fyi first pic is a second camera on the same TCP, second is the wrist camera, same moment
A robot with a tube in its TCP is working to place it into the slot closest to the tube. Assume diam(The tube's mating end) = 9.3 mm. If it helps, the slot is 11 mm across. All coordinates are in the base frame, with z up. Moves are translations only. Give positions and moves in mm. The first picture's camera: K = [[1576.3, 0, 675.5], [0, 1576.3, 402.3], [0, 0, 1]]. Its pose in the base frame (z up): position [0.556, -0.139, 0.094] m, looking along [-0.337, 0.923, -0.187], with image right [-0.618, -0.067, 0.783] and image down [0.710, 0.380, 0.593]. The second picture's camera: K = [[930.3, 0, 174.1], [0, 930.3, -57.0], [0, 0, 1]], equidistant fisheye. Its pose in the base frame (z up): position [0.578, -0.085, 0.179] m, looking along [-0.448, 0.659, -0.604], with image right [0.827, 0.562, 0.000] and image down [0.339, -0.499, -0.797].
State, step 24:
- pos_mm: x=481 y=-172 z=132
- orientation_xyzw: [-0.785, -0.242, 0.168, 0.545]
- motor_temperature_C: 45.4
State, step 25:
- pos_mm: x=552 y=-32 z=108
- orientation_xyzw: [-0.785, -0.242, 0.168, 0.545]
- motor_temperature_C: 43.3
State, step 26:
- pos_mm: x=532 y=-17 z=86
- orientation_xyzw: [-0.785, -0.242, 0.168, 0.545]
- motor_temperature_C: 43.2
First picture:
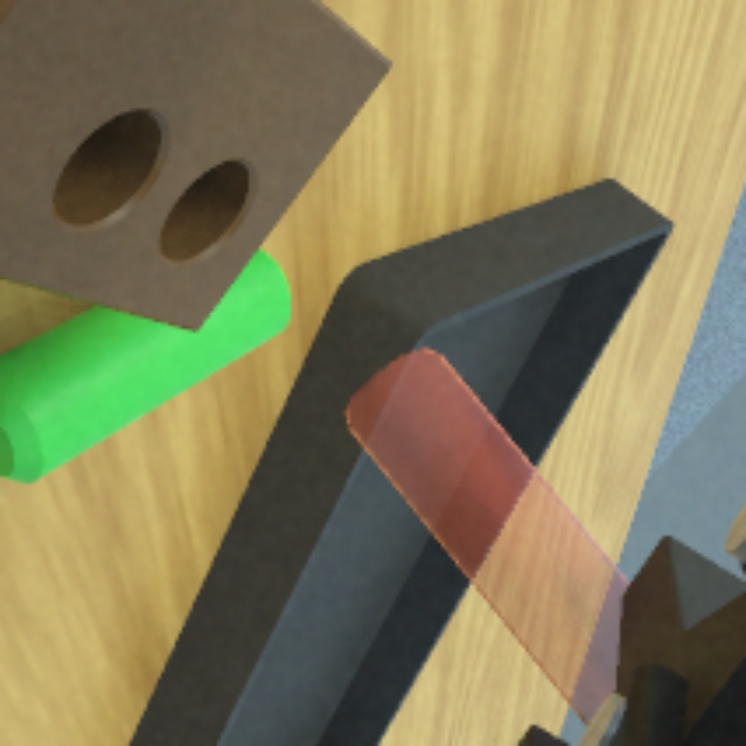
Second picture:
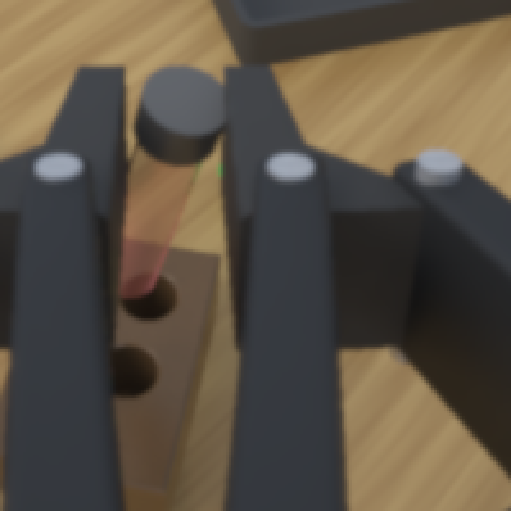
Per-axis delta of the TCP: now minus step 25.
x=-20 y=15 z=-22

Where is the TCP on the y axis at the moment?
-17

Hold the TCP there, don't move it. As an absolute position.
x=532 y=-17 z=86

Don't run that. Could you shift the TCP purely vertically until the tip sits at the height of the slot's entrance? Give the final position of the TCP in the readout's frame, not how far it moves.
x=532 y=-17 z=58
